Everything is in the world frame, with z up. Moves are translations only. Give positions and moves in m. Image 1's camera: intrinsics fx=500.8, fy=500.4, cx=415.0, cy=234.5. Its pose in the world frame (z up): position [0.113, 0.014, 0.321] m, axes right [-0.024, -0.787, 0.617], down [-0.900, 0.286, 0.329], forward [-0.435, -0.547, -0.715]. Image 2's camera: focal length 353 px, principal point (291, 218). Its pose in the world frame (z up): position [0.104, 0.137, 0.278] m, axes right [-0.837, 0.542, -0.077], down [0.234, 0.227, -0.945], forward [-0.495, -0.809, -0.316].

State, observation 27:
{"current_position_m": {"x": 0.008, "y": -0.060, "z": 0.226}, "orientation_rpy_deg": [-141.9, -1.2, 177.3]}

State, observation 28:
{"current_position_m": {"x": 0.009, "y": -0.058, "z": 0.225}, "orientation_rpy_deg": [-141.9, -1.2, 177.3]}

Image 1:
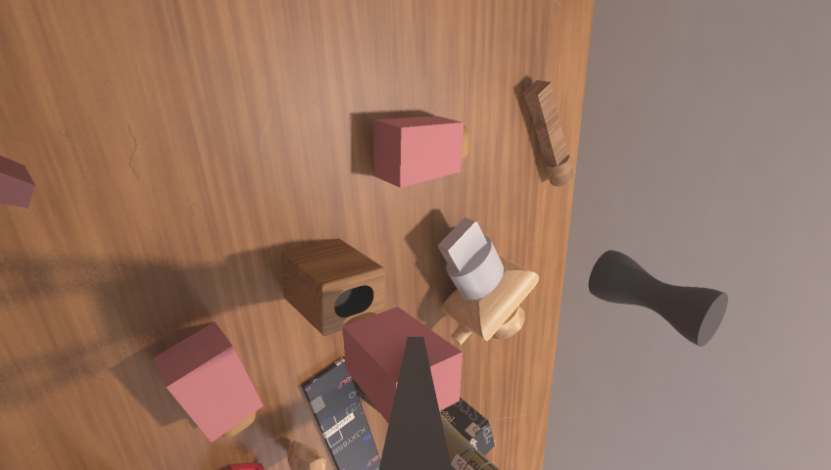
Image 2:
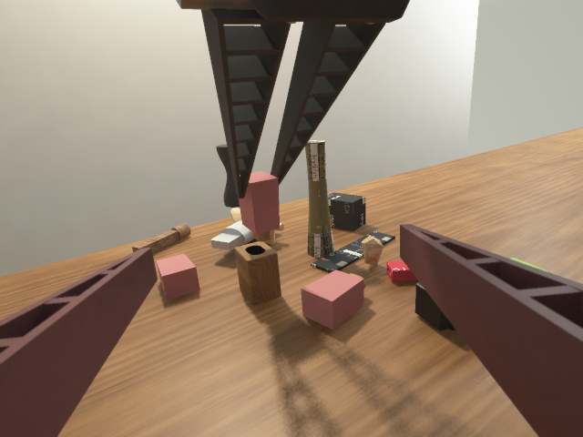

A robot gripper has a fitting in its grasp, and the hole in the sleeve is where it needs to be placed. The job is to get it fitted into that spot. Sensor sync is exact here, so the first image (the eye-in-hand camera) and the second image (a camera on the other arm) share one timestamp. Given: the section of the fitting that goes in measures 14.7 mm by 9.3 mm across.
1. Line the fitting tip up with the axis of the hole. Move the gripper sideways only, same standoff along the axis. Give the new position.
{"x": 0.013, "y": -0.062, "z": 0.225}
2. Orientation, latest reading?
[-141.9, -1.2, 177.3]
